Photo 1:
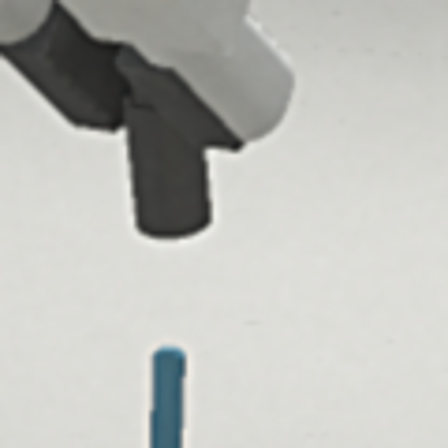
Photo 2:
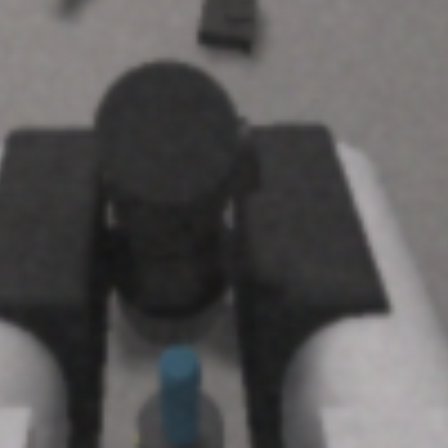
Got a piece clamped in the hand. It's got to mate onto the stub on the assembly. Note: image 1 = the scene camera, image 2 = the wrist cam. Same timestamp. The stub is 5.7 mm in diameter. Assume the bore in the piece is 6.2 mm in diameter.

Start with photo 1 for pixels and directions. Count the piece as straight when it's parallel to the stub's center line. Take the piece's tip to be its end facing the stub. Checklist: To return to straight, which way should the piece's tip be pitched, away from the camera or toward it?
The tip should be pitched 12° toward the camera.
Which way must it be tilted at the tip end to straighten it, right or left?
left
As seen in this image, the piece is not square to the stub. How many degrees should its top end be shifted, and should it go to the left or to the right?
7 degrees, to the right
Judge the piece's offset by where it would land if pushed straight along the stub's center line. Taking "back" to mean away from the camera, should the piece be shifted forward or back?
forward
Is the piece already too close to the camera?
No
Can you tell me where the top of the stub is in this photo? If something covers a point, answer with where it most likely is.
(169, 348)
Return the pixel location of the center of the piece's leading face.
(174, 223)
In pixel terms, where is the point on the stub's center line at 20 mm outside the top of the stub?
(173, 232)
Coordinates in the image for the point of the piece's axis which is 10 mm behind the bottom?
(168, 169)
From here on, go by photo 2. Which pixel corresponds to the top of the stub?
(179, 365)
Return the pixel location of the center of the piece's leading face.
(171, 289)
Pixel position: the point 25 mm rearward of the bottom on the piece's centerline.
(170, 250)
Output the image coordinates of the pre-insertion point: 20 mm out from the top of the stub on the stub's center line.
(178, 305)
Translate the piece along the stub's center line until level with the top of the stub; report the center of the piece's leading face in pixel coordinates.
(173, 353)
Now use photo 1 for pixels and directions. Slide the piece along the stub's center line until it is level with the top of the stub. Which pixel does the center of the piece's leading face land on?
(170, 345)
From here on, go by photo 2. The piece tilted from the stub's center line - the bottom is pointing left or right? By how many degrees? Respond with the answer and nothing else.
0°
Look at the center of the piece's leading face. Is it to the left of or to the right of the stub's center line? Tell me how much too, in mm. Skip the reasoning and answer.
left, 1 mm
